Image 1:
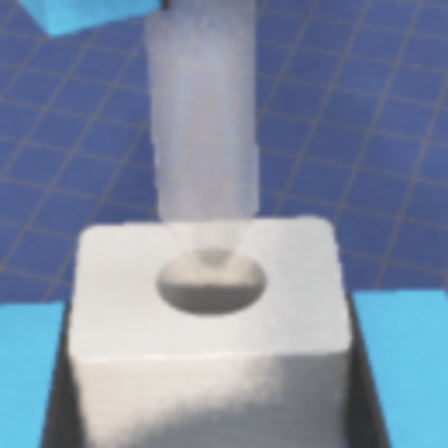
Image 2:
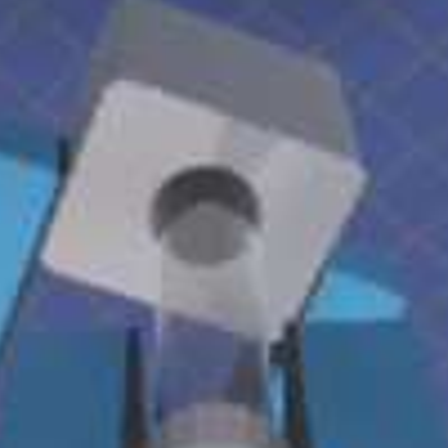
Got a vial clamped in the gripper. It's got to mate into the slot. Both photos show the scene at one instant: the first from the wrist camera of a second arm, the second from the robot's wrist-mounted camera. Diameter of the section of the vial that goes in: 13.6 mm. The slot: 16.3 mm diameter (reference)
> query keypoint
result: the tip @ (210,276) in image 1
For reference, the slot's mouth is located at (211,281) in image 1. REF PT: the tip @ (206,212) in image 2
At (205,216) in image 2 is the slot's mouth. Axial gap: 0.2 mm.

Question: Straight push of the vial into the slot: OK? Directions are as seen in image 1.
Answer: Yes. It's lined up and straight, so push it straight in.
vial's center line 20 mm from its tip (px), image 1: (205,162)
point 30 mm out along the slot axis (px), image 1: (205,101)
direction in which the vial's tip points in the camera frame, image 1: [0.08, 0.77, 0.63]
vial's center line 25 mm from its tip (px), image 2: (209,297)
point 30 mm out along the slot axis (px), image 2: (210,322)
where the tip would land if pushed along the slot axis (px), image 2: (206,211)
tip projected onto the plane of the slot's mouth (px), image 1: (210,277)
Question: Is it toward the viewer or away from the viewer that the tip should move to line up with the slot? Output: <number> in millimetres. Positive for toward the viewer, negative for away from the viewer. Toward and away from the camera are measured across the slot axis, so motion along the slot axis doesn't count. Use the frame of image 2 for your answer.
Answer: -1
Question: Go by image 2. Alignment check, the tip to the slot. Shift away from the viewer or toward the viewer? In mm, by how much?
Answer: away, 1 mm
